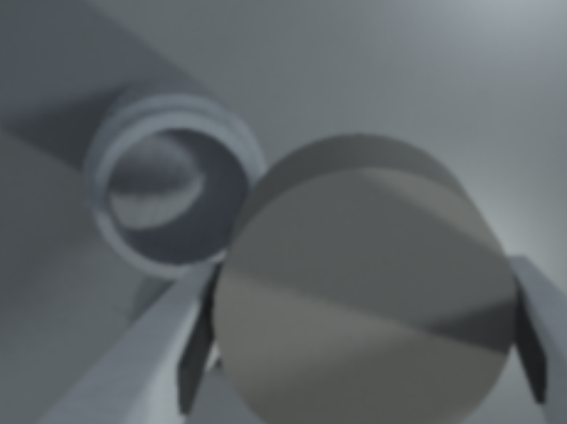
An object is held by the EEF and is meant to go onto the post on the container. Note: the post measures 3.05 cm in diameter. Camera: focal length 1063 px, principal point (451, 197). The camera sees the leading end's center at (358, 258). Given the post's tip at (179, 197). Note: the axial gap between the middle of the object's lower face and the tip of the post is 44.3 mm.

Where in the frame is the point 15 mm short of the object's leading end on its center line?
(363, 289)
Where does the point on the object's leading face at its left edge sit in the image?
(229, 261)
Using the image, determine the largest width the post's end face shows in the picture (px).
169
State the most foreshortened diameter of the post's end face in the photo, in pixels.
161
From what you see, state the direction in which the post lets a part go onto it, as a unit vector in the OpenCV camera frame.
[-0.27, -0.15, 0.95]
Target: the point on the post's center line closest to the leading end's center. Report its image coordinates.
(188, 245)
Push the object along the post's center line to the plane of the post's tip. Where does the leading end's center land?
(314, 209)
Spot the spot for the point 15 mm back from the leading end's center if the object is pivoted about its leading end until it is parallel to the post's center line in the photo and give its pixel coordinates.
(380, 282)
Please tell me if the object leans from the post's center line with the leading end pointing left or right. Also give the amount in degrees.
8.2° right
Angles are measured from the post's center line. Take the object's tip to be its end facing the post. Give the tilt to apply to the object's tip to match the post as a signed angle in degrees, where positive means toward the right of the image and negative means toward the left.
-8.2°
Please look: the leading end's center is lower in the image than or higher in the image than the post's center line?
lower
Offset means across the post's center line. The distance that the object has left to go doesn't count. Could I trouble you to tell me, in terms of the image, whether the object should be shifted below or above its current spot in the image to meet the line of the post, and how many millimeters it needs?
Above, 3.3 mm
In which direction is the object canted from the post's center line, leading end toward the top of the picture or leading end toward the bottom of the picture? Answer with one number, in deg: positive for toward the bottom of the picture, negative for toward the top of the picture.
-3.5
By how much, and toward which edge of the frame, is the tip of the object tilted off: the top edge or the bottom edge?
3.5° toward the top edge
